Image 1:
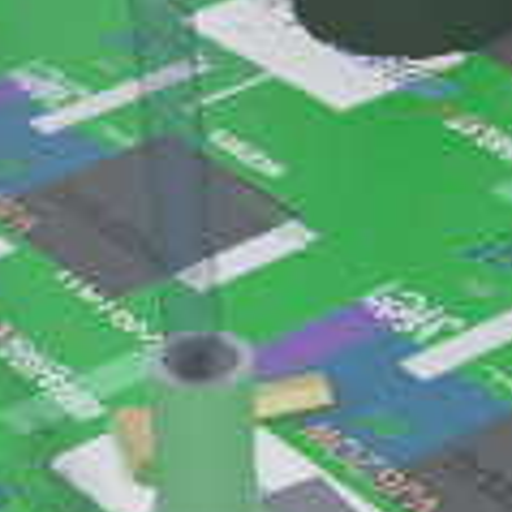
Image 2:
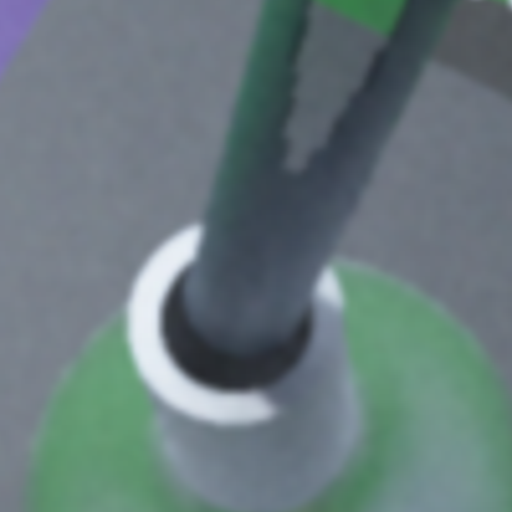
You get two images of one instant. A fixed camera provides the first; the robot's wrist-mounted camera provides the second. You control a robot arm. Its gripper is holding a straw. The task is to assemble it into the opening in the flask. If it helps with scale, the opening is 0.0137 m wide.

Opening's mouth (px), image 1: (201, 358)
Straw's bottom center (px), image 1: (192, 340)
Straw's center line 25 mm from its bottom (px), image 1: (179, 206)
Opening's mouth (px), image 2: (236, 319)
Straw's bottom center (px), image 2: (245, 295)
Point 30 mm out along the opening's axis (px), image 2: (206, 194)
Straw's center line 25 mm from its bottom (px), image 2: (269, 232)
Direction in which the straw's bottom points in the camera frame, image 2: [-0.04, 0.05, 1.00]
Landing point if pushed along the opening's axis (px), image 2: (248, 311)
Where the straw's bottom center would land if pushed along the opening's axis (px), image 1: (193, 359)
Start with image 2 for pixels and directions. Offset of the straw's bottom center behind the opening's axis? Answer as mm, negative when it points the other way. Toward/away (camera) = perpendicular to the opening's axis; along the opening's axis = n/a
0.5
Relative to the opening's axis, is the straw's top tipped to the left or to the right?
Right
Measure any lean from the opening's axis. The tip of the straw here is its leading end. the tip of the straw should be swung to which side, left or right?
right
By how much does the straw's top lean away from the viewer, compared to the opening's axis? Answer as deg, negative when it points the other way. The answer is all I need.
-10
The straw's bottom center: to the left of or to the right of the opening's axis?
Right
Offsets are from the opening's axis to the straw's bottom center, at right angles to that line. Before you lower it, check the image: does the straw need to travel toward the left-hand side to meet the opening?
Yes
